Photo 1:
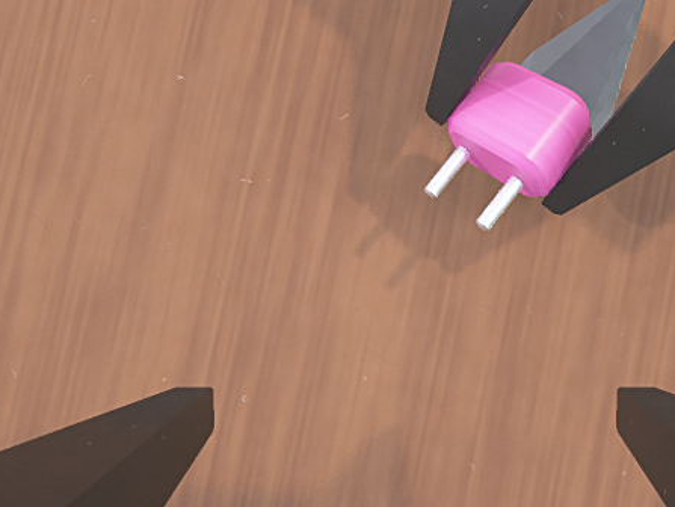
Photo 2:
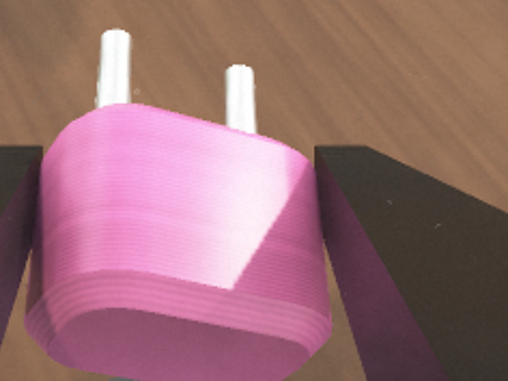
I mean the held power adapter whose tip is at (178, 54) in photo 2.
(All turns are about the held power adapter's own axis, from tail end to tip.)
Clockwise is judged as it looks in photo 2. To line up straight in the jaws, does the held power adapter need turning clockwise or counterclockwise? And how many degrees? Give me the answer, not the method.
Counterclockwise, 25°
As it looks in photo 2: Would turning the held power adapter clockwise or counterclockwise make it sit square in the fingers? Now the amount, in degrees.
Counterclockwise, 25°
